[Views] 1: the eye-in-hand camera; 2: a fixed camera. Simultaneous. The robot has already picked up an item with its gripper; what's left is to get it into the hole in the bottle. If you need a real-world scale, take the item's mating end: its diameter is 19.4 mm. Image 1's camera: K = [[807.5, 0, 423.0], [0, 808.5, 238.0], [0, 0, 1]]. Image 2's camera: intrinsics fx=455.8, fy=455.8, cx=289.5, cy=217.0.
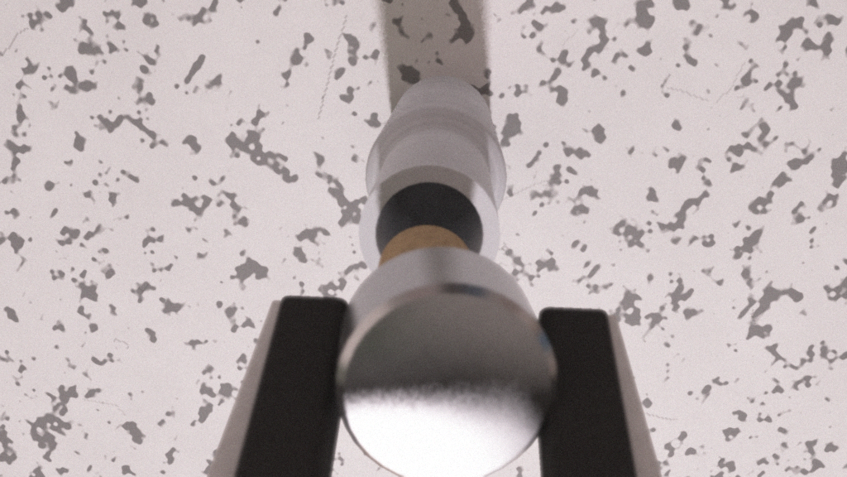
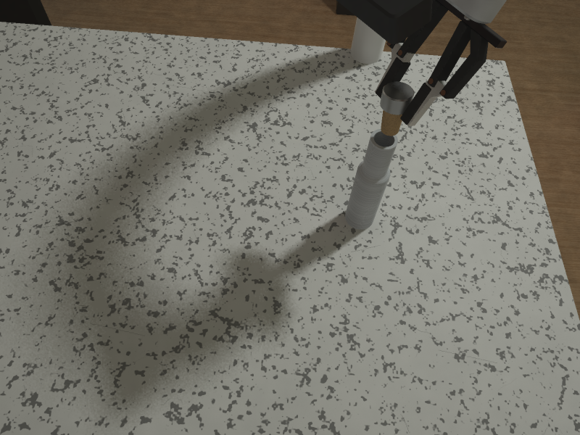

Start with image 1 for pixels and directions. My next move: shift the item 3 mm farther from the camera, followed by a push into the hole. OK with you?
No. That move goes the wrong way. Tilt the item's back end 6 degrees left, pivoting on its tip. Move the item 3 mm closer to the camera. Then guide it straight in.
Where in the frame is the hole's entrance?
[429, 235]
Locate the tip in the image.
[425, 271]
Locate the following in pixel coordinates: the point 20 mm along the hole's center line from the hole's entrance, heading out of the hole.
[425, 268]
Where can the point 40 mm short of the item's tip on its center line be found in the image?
[444, 374]
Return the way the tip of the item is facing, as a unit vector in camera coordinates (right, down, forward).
[-0.06, -0.29, 0.96]
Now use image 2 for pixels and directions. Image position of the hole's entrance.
[384, 138]
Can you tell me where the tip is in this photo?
[389, 129]
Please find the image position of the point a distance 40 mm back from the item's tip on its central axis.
[397, 94]
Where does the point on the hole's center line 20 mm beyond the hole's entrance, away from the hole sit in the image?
[388, 124]
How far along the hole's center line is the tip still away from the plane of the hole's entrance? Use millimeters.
11 mm
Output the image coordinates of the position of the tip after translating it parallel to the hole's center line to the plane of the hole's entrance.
[387, 137]
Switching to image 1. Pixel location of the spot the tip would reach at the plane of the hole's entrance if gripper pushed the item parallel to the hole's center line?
[428, 252]
